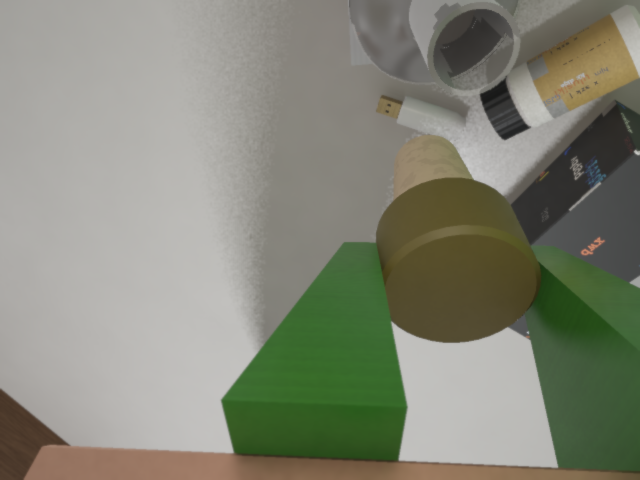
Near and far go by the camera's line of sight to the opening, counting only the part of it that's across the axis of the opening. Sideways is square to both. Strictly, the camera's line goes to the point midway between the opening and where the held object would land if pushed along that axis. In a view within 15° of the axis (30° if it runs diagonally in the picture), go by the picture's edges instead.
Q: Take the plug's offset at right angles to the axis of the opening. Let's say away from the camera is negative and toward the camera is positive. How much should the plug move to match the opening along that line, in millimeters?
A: +13 mm

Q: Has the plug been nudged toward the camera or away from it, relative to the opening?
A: Away from it

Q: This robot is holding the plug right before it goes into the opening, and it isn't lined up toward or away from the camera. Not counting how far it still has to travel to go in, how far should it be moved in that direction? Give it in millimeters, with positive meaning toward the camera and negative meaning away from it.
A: +13 mm

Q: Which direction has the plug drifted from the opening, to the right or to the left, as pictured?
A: It has drifted to the left.

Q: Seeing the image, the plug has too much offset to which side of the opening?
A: The left

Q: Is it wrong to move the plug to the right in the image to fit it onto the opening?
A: No
